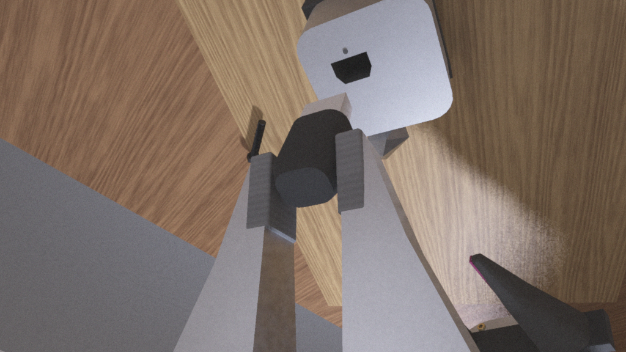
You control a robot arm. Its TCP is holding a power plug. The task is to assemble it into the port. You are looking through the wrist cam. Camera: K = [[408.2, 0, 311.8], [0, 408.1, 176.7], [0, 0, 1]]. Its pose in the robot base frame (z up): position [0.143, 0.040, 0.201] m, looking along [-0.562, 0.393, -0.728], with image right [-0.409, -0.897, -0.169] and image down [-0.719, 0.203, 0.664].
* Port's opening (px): (352, 69)
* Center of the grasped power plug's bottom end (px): (331, 111)
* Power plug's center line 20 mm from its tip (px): (320, 141)
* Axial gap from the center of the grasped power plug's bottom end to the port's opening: 32.9 mm
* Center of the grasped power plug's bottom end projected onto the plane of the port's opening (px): (341, 67)

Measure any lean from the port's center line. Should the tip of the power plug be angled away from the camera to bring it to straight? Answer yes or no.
no

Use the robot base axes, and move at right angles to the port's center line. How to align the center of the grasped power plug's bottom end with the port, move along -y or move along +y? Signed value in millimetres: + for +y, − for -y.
-3.9

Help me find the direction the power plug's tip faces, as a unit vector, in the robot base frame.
[-0.08, 0.00, -1.00]

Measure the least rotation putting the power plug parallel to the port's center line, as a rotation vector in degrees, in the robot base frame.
[0, -5, 0]

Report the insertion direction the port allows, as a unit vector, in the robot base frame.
[0.00, 0.00, -1.00]

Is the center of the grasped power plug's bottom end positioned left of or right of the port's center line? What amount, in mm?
4.5 mm left

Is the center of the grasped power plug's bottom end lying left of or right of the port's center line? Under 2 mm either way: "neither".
Left
